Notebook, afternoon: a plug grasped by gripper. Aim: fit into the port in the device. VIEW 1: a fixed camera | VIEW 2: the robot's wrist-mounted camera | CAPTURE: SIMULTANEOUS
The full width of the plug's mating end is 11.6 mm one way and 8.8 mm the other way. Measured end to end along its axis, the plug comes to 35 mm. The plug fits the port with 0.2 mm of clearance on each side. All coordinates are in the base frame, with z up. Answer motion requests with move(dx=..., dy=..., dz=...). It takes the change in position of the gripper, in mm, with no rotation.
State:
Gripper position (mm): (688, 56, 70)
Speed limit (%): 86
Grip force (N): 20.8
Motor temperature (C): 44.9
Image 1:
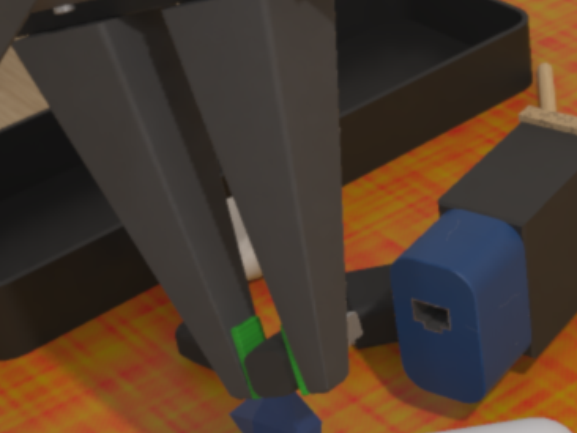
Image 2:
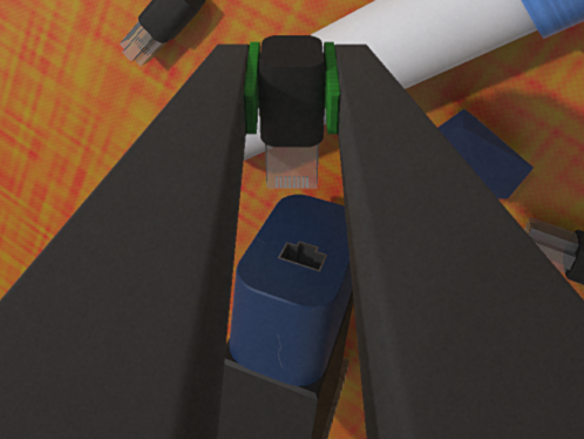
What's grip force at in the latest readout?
20.8 N

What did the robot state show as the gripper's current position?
(688, 56, 70)
